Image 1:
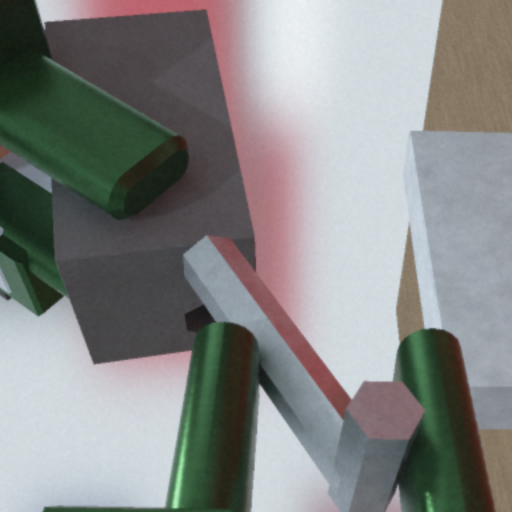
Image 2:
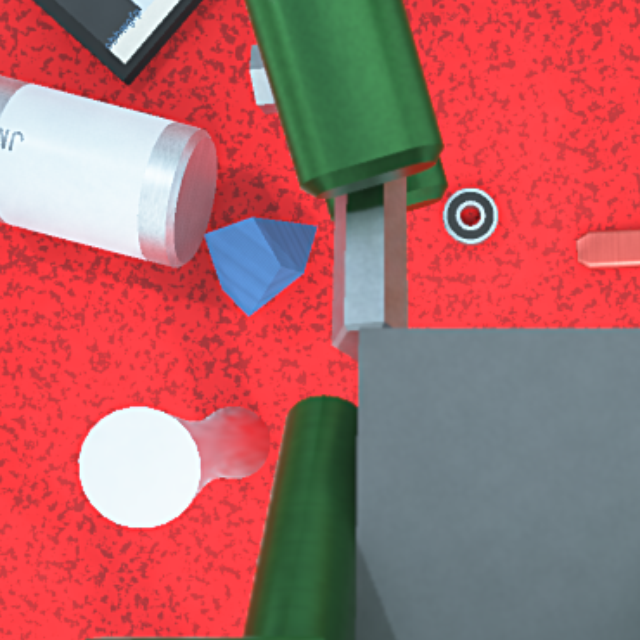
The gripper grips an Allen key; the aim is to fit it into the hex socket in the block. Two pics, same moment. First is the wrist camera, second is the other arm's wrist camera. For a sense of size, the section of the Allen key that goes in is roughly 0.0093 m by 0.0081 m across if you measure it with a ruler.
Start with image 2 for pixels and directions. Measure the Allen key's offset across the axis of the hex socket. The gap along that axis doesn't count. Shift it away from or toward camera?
Toward
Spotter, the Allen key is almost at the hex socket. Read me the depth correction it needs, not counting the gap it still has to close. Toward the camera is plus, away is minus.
+1 mm
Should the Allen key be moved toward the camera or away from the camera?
toward the camera
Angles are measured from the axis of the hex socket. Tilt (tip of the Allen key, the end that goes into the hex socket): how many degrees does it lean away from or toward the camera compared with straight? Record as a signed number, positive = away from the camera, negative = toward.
-20°
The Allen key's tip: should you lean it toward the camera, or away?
away
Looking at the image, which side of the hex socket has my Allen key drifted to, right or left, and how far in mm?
Left, 22 mm
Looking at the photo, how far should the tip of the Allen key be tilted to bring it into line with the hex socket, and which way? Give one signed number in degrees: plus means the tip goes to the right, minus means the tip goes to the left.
-2°
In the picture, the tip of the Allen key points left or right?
right
